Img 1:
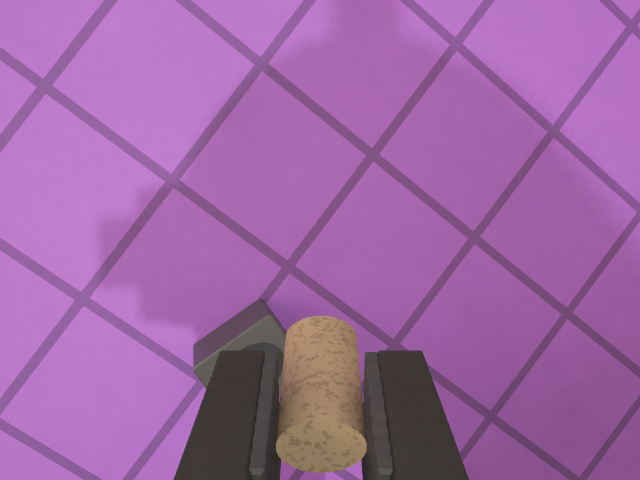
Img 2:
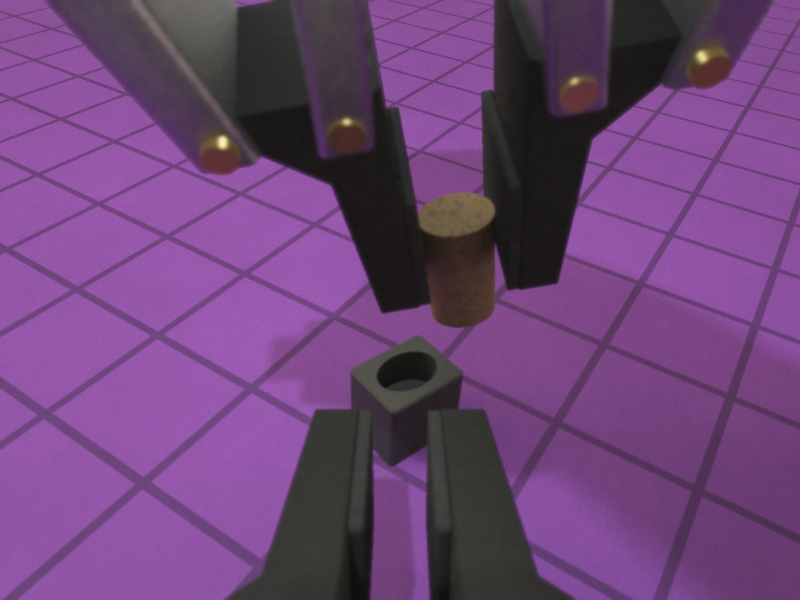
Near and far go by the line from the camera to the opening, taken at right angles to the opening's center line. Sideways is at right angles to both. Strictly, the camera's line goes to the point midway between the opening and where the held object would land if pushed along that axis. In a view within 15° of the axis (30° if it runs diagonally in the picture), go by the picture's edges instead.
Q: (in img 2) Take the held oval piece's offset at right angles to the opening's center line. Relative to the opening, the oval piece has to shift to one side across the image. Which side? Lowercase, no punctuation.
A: left
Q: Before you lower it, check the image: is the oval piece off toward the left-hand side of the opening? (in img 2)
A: No
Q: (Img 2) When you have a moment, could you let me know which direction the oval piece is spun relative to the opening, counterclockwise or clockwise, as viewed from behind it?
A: Clockwise
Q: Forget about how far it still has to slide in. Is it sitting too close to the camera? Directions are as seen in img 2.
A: No
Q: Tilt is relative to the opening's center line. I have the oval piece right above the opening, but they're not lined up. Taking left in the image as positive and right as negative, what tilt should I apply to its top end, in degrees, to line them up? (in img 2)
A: -7°
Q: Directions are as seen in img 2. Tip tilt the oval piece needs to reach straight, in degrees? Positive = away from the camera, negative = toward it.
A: -19°
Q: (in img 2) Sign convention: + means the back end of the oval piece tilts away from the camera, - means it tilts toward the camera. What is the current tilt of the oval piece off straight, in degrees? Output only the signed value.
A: -19
